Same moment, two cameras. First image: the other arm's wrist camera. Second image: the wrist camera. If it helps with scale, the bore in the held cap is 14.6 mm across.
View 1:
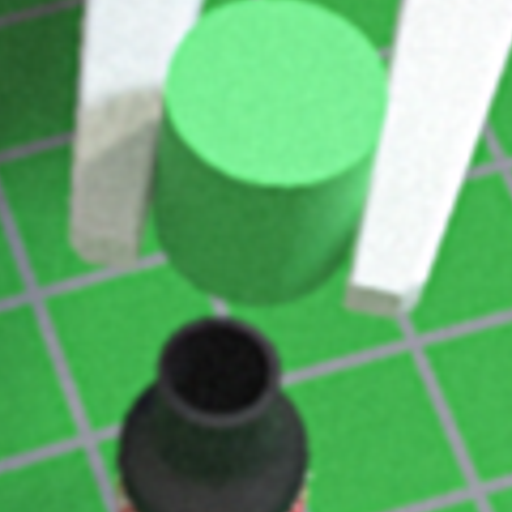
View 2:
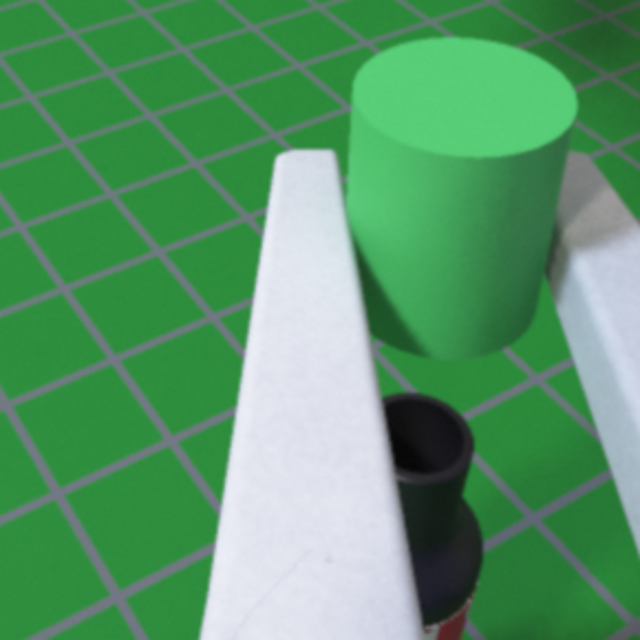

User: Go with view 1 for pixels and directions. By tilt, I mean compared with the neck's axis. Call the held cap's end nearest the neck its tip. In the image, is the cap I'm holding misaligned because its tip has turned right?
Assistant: No
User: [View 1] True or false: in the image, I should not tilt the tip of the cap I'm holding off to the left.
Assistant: True
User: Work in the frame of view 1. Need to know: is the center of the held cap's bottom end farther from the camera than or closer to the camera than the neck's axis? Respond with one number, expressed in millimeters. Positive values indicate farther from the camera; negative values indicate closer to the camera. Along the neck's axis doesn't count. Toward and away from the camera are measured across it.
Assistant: +2.9
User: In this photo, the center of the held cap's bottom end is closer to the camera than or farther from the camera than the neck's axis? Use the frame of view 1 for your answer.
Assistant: Farther
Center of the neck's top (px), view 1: (219, 369)
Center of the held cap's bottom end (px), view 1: (253, 219)
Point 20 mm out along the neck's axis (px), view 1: (226, 274)
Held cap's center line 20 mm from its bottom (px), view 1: (274, 106)
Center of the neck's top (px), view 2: (416, 435)
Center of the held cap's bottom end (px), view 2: (437, 292)
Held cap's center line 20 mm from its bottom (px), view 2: (459, 121)
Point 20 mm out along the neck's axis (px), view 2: (442, 311)
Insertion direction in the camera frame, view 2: [0.00, 0.77, 0.64]
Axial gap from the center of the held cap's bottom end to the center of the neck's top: 25.9 mm
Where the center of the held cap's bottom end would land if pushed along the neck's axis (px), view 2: (404, 457)
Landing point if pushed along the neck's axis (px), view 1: (242, 346)
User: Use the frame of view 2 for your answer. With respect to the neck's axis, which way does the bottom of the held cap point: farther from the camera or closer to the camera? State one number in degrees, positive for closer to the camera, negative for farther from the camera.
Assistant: +1
